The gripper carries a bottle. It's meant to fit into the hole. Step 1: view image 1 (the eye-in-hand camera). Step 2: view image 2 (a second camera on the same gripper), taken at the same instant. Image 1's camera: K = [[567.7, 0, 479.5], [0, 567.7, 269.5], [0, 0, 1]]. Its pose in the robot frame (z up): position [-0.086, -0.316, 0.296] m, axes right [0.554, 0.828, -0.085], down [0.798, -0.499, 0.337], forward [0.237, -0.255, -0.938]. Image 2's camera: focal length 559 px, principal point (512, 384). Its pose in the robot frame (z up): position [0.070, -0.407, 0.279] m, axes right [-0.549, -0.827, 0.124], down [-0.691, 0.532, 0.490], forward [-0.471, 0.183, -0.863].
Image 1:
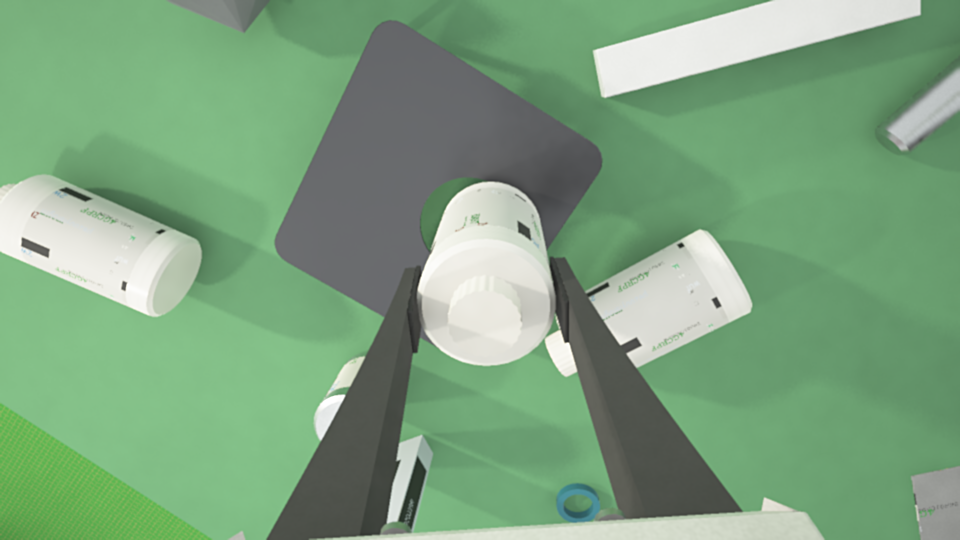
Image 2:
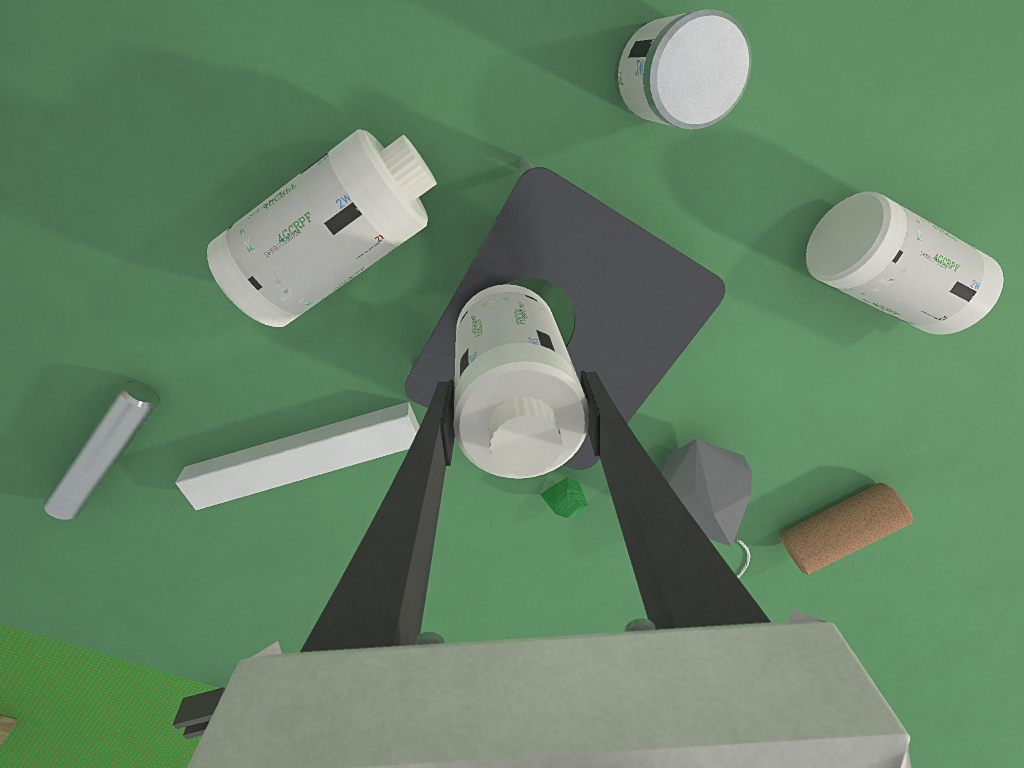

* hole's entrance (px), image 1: (468, 226)
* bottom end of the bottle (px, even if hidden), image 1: (490, 229)
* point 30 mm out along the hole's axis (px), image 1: (461, 245)
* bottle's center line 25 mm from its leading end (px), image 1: (489, 247)
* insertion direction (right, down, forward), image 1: [0.09, -0.34, 0.94]
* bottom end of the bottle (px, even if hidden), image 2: (505, 330)
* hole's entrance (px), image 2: (527, 325)
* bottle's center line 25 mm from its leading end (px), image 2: (509, 352)
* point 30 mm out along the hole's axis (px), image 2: (537, 352)
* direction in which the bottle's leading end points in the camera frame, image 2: [-0.08, -0.46, 0.88]
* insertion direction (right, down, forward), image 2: [-0.12, -0.49, 0.86]
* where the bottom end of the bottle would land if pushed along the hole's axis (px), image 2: (504, 326)
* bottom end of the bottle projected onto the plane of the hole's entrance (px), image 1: (491, 227)

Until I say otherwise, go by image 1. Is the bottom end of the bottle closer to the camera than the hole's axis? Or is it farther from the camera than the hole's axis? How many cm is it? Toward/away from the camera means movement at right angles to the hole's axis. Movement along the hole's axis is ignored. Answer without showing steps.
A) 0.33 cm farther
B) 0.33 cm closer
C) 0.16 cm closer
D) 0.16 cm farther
B

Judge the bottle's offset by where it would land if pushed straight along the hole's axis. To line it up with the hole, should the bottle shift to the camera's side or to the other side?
the other side

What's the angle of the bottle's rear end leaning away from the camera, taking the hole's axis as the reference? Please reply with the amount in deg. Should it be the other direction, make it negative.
1

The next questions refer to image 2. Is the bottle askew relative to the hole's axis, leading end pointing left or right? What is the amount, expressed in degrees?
2° right

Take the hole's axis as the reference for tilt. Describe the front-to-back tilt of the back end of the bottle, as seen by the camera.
Leaning toward the camera
